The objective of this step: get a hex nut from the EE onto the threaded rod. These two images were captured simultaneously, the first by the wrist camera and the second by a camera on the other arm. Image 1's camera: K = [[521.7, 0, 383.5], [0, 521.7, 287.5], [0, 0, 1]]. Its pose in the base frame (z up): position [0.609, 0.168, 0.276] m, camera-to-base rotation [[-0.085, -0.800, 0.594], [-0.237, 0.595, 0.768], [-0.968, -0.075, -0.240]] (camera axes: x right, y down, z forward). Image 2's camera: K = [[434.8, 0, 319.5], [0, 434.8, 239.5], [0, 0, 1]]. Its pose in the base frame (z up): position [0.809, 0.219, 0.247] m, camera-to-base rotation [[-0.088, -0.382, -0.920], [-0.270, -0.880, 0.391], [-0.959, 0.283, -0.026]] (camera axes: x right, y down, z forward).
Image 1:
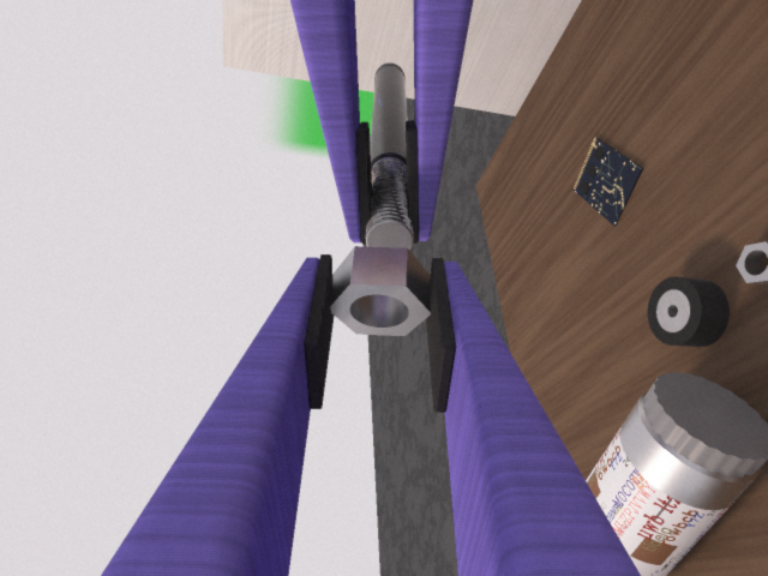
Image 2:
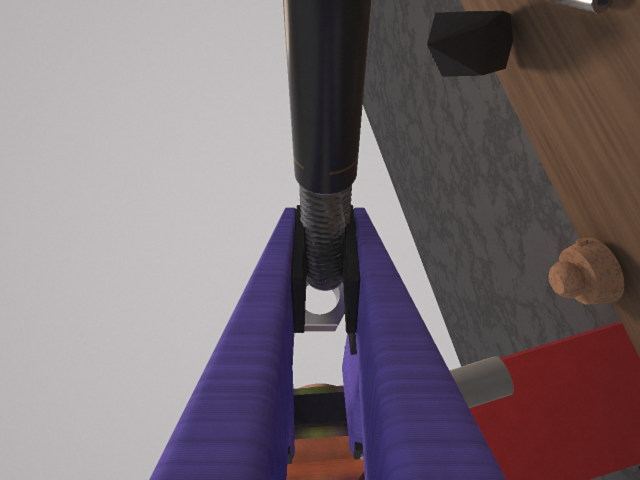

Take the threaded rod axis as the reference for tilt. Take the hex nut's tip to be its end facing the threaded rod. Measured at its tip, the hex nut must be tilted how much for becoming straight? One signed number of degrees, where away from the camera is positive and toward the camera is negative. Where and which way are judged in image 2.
+17°

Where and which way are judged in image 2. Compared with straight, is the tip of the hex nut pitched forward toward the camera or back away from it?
The tip is pitched forward toward the camera.

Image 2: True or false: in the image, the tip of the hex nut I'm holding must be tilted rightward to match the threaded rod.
False

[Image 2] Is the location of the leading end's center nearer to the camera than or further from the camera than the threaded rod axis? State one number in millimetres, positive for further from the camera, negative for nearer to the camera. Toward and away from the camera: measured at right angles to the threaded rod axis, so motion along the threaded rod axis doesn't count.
+1.0

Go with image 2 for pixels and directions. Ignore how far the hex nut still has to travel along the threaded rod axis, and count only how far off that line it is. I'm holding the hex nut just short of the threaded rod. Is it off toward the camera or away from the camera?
It's off away from the camera.

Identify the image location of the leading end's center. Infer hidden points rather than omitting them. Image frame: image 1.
(382, 274)

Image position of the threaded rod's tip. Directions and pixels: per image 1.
(389, 241)

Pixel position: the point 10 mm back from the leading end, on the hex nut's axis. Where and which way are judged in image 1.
(379, 311)

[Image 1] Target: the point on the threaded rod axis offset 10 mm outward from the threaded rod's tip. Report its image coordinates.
(389, 265)

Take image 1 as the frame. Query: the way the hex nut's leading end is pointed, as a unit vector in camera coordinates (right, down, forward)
[0.06, -0.81, 0.59]

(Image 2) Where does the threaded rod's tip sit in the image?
(324, 274)

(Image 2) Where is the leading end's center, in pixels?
(319, 293)

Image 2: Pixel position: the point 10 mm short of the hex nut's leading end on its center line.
(317, 301)

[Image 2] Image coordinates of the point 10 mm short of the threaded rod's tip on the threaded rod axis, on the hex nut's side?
(324, 293)

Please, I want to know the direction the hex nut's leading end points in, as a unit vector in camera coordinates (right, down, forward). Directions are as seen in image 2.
[0.06, -0.38, -0.92]

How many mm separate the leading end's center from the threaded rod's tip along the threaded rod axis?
12.0 mm

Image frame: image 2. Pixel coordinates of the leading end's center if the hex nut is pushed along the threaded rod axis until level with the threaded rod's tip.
(318, 271)

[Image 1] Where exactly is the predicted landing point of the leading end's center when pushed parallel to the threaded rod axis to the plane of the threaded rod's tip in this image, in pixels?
(382, 245)

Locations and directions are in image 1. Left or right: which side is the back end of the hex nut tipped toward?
Left

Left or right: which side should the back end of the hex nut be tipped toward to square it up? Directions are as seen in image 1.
Right
